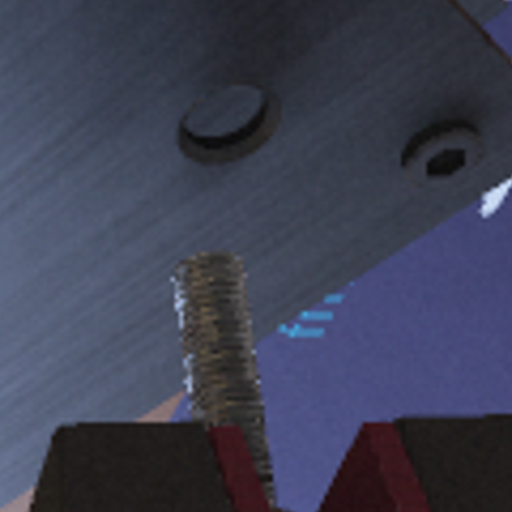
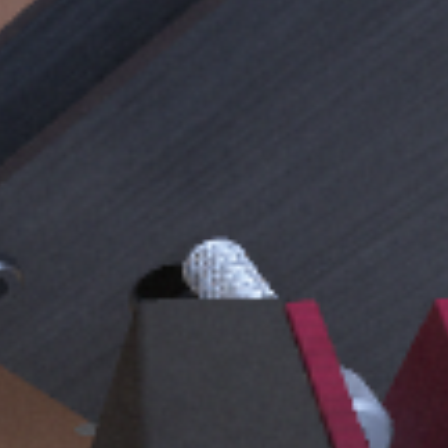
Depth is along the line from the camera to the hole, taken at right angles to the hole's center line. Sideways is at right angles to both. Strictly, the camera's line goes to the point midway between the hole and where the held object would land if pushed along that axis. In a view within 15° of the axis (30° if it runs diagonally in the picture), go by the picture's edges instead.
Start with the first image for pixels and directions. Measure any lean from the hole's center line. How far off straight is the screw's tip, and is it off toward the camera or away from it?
10°, toward the camera

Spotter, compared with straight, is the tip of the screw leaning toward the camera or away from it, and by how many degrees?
Toward the camera, 10°

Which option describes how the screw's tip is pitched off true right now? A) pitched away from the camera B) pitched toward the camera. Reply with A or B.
B

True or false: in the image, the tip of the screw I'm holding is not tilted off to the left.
True

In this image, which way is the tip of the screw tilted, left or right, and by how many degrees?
Right, 9 degrees

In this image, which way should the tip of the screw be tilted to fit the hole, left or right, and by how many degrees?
Left, 9 degrees

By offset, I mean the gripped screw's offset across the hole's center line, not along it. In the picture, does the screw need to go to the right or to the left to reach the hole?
It needs to go to the right.

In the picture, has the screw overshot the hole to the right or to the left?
It has overshot to the left.

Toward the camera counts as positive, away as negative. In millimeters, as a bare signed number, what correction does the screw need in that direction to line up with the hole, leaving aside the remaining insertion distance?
6
